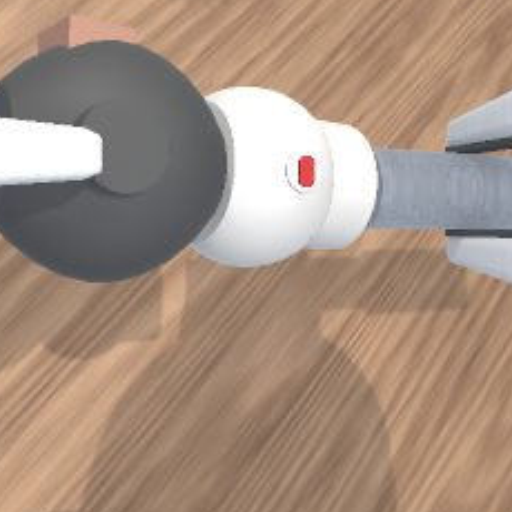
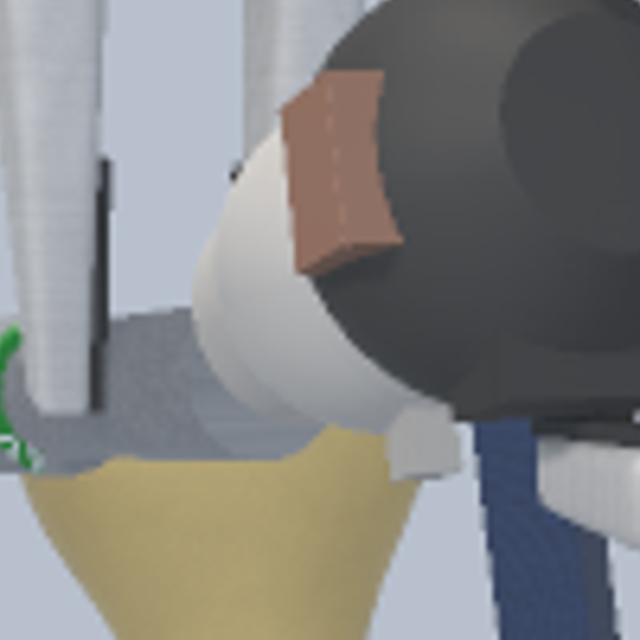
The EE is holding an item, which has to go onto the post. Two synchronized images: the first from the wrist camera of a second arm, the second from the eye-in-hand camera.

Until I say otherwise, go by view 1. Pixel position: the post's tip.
[360, 188]

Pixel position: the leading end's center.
[336, 187]

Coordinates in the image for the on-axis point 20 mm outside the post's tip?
[270, 185]

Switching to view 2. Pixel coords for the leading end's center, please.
[305, 309]

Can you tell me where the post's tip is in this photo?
[264, 378]

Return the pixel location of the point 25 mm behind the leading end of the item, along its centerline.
[410, 247]

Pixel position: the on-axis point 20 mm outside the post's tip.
[352, 372]

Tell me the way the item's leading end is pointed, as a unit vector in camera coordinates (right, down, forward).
[-0.38, 0.24, 0.89]

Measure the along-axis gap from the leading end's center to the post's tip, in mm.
9.2

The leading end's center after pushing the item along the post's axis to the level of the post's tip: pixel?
[266, 314]

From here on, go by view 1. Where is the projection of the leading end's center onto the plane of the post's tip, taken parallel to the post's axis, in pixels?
[377, 188]

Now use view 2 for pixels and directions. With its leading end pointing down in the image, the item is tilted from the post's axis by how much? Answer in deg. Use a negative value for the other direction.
+9

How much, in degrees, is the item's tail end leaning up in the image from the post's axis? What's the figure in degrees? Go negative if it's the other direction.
+9

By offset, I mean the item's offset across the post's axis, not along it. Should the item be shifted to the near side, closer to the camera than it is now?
Yes

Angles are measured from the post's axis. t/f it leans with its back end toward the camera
true

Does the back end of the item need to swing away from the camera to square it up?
Yes
